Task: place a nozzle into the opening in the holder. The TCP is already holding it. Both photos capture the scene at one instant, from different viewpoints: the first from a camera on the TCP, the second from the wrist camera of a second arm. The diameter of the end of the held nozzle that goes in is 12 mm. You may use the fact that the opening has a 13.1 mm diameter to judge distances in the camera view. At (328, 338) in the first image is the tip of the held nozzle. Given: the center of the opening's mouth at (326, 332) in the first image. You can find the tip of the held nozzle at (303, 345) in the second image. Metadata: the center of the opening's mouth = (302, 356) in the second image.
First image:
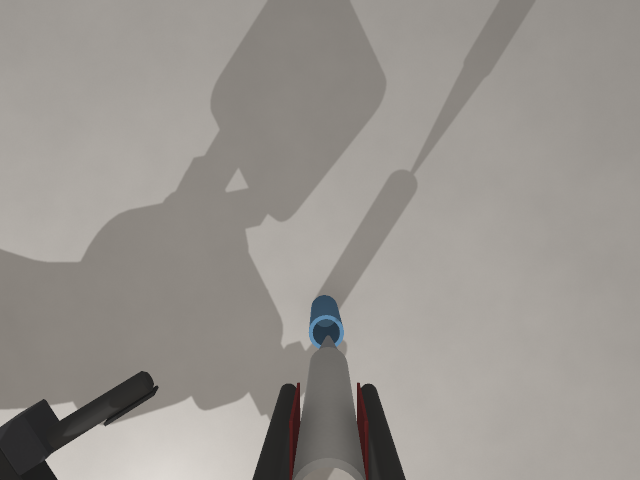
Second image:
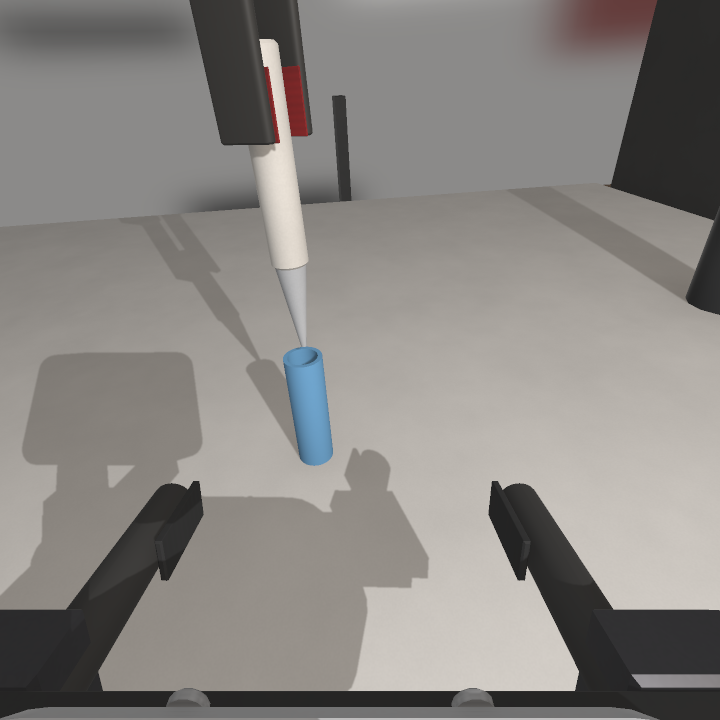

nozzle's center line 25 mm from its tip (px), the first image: (328, 355)
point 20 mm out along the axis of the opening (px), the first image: (327, 345)
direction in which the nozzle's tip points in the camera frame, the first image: [0.02, 0.00, 1.00]
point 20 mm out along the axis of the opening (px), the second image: (296, 314)
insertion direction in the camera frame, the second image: [0.05, 0.84, 0.54]
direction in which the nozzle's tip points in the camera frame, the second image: [0.07, 0.83, 0.55]
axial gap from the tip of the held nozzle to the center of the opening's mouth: 0.0054 m
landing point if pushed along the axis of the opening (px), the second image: (305, 356)
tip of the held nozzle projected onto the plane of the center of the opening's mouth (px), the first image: (327, 334)

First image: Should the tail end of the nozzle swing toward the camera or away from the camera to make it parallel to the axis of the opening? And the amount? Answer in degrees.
1° away

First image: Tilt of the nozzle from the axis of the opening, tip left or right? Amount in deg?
1° right

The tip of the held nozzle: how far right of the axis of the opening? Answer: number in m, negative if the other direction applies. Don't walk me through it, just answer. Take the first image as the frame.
+0.0007

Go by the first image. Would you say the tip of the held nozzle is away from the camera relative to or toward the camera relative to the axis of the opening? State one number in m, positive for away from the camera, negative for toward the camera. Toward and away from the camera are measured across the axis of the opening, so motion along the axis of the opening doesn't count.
+0.0010

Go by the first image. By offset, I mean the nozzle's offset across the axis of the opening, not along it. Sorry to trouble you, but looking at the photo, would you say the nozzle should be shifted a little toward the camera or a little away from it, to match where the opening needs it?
toward
